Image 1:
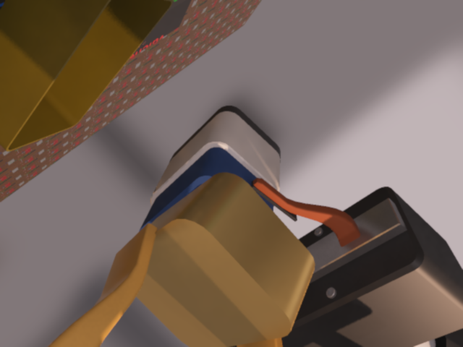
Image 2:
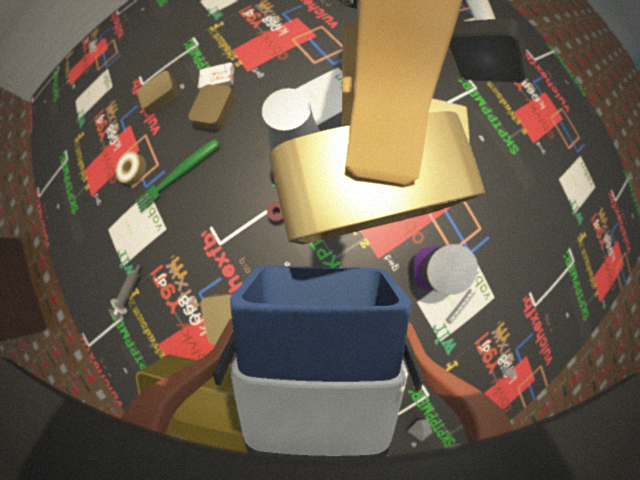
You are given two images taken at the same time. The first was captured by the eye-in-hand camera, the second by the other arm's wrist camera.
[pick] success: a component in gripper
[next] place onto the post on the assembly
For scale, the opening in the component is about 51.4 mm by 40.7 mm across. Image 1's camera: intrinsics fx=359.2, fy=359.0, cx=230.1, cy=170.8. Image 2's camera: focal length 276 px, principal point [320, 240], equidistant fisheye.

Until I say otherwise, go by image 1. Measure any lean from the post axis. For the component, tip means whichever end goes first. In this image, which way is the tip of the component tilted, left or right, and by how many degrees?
Right, 18 degrees

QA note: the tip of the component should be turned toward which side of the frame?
Left

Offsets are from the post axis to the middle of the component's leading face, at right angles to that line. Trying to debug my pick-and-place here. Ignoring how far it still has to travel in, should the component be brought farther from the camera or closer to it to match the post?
Farther

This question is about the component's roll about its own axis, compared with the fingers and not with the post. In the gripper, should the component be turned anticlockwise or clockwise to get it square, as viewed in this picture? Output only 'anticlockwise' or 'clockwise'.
clockwise

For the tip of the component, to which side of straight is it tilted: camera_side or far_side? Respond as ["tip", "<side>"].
["tip", "camera_side"]

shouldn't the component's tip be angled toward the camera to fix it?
no

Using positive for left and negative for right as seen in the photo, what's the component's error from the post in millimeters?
-9.6 mm

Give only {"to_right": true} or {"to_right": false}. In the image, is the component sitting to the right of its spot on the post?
{"to_right": true}

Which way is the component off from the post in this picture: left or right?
right
